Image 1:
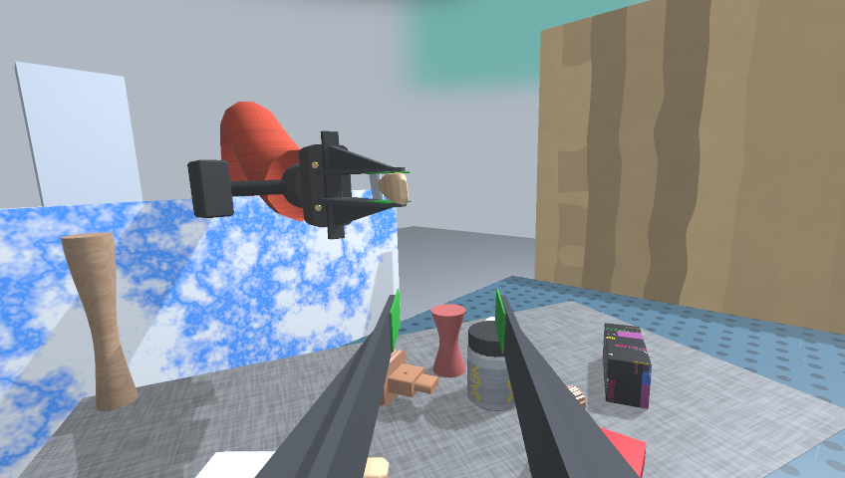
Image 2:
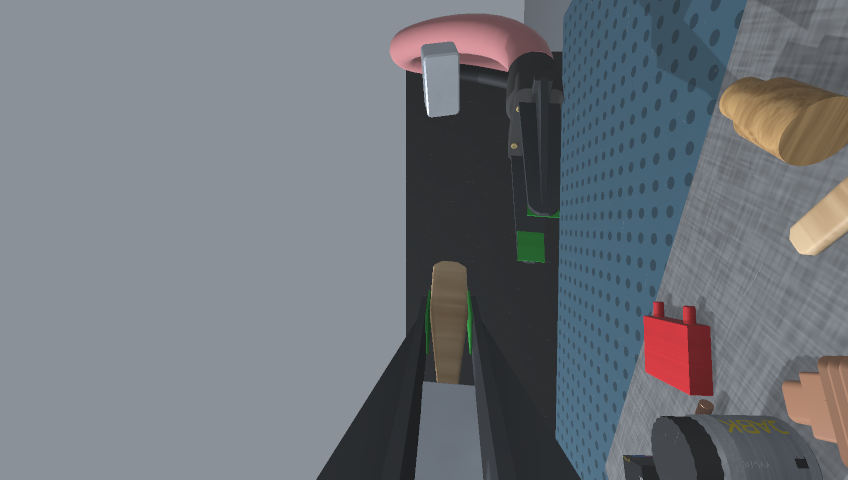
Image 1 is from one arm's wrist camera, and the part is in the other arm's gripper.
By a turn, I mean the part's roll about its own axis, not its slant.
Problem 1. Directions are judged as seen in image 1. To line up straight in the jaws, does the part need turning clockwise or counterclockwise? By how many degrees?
clockwise, 6°
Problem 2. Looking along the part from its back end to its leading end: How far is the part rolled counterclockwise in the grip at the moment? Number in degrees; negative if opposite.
-6
